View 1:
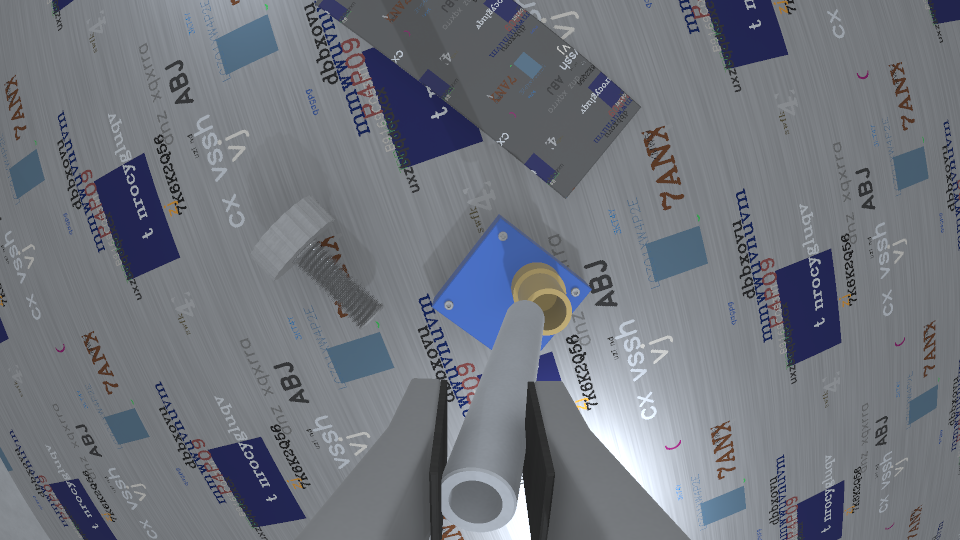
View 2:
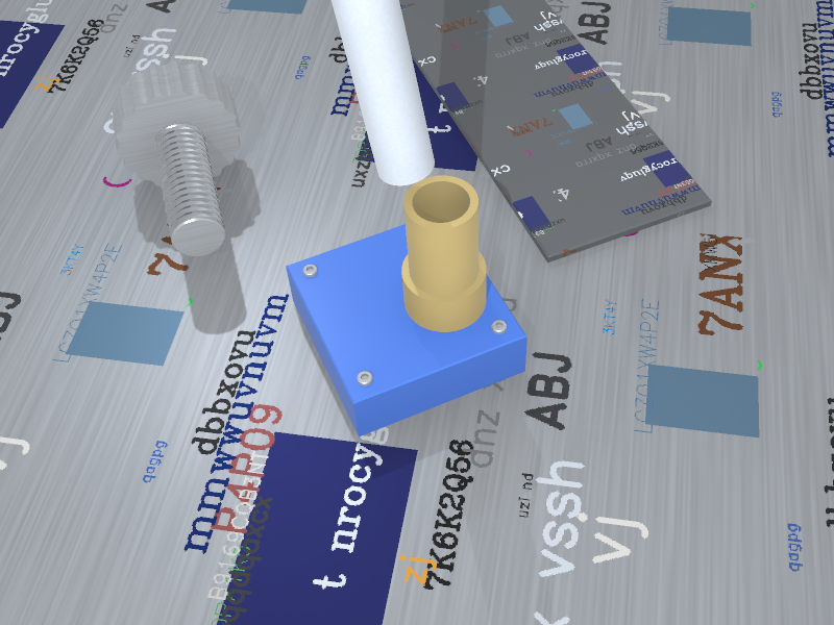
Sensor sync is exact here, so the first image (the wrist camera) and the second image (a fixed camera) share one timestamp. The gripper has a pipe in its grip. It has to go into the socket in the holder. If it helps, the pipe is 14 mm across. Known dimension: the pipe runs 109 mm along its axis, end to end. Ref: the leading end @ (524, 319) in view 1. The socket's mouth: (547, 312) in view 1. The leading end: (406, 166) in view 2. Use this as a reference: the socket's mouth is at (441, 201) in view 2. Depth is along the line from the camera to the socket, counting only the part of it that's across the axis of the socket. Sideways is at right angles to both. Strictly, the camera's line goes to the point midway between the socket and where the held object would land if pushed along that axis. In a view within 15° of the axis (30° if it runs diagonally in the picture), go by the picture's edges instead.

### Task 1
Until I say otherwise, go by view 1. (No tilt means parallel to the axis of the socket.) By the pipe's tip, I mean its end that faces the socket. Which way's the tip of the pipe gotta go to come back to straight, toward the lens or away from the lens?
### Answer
Toward
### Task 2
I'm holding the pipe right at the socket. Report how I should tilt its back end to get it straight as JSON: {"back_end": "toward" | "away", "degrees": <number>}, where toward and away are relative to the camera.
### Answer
{"back_end": "away", "degrees": 4}
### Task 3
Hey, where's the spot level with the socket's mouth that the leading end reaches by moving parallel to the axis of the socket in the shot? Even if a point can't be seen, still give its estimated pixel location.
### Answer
(523, 312)
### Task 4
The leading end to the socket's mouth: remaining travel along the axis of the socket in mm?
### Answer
8 mm
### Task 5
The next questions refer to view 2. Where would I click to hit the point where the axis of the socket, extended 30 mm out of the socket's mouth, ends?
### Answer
(437, 107)
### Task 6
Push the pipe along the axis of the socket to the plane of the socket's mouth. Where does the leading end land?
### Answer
(408, 190)
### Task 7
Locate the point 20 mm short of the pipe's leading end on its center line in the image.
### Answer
(389, 99)
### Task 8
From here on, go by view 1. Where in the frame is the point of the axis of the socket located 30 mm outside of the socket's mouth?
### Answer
(559, 339)
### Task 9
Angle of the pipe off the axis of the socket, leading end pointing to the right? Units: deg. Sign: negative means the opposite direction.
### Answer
9
